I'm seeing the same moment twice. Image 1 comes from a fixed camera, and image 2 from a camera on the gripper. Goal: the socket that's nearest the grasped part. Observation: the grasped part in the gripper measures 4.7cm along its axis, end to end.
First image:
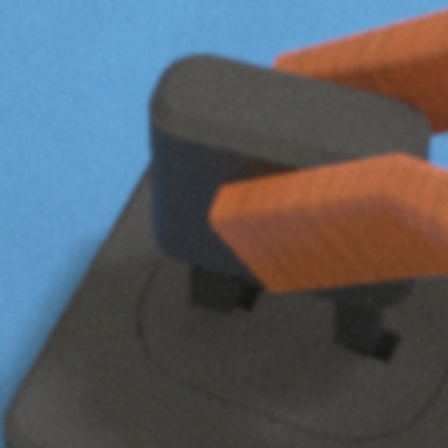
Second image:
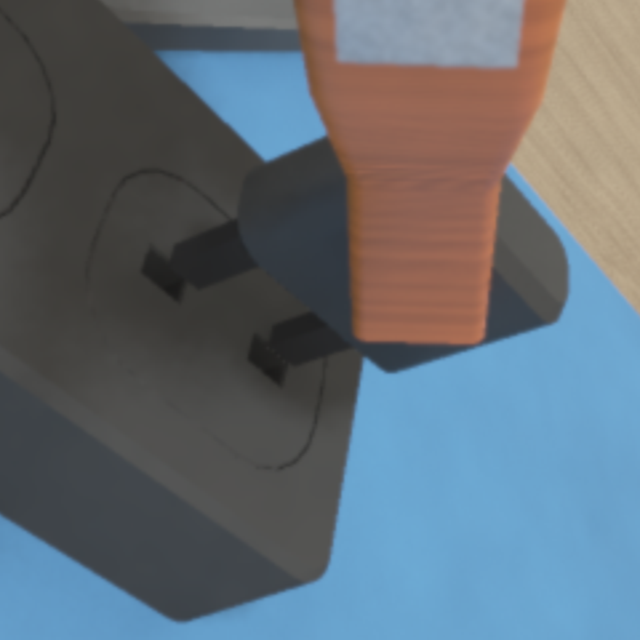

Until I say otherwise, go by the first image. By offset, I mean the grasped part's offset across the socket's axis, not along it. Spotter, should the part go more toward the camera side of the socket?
No
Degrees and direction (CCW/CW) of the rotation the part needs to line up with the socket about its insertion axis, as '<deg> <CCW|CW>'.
5.0 CW
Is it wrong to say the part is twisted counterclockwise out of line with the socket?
No
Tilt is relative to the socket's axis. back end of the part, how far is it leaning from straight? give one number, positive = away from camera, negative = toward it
+3.2°
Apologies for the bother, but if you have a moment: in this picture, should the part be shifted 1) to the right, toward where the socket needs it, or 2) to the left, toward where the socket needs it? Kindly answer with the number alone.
1
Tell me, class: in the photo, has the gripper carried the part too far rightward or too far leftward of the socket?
It has carried it too far leftward.
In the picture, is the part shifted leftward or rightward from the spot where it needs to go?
It's shifted leftward.
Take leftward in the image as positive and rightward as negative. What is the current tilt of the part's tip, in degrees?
-2.6°
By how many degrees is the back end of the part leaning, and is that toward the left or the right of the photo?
2.6°, toward the left.
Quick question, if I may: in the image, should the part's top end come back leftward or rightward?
It should come back 2.6° rightward.
